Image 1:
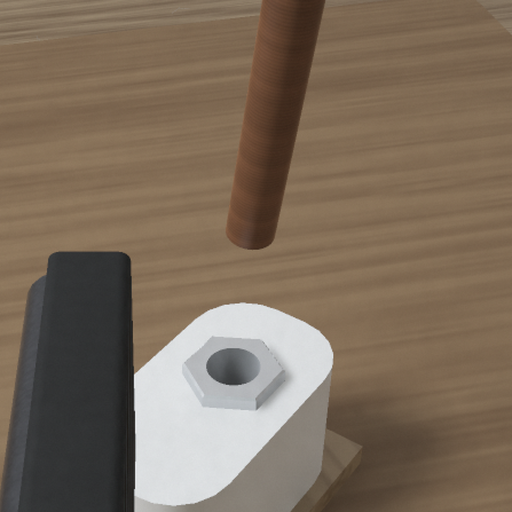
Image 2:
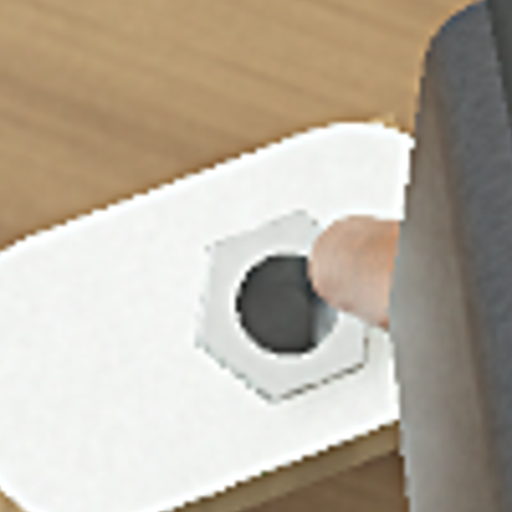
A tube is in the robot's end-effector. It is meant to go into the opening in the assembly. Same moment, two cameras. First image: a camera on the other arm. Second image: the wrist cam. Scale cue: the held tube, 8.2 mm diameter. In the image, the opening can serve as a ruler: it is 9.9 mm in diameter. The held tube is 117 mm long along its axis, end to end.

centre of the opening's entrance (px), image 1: (233, 366)
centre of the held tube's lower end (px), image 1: (250, 232)
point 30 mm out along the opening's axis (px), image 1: (235, 232)
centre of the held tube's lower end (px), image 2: (358, 264)
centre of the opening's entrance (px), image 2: (287, 304)
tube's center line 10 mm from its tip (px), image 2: (377, 269)
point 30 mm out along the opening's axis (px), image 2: (324, 261)
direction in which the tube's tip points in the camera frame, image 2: [-0.03, 0.01, 1.00]
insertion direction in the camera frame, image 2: [-0.01, 0.18, 0.98]
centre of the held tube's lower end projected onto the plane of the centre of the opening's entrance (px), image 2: (318, 305)
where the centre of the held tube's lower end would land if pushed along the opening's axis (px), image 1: (246, 360)
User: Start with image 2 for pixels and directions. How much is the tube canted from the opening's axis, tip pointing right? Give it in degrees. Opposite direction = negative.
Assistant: -1
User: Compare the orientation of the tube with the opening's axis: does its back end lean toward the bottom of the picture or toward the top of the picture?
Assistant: down
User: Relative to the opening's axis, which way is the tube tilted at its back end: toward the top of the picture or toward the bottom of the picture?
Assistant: down
